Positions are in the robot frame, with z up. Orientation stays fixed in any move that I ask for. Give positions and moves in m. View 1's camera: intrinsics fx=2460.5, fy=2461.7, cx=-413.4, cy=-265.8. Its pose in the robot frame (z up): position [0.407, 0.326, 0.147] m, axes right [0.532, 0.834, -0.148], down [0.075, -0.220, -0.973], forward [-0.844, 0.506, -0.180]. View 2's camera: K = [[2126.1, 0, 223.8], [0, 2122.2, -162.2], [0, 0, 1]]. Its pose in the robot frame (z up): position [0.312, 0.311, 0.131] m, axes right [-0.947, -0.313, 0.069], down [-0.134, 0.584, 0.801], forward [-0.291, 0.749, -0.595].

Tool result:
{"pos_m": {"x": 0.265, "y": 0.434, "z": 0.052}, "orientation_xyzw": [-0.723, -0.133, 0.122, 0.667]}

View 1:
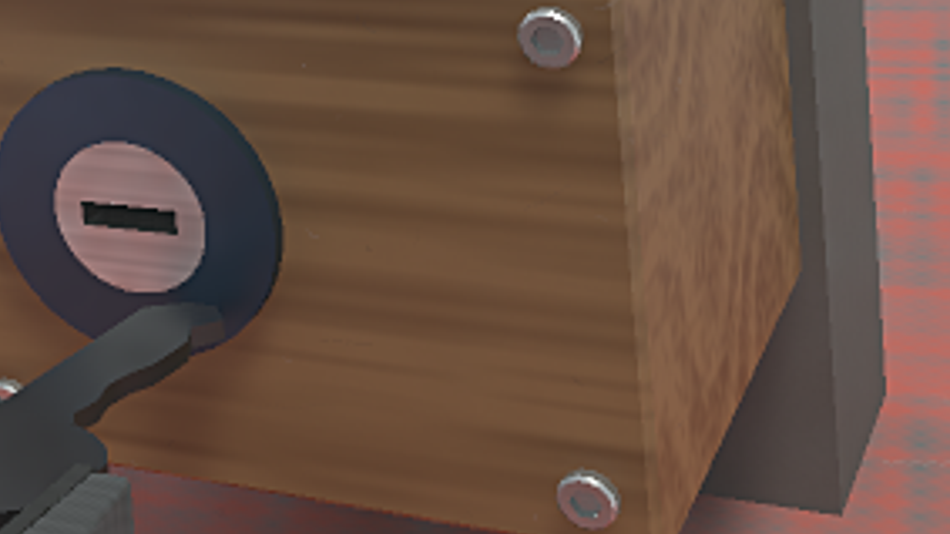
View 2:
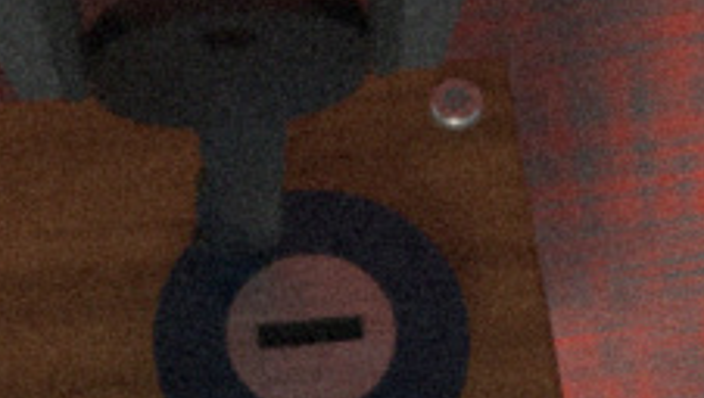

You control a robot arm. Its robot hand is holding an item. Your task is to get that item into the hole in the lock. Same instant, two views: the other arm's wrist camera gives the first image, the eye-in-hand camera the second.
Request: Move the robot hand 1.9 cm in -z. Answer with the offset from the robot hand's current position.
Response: {"x": 0.000, "y": 0.000, "z": -0.019}
